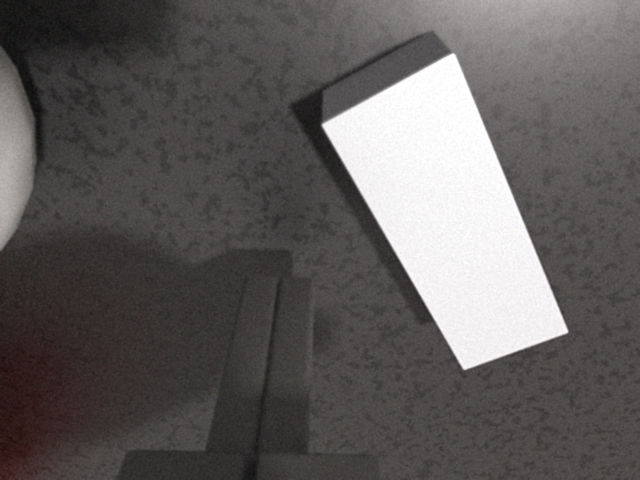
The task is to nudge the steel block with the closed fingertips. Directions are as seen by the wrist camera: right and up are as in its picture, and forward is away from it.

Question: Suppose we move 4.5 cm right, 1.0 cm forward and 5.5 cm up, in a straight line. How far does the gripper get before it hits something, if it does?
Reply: About 2.5 cm
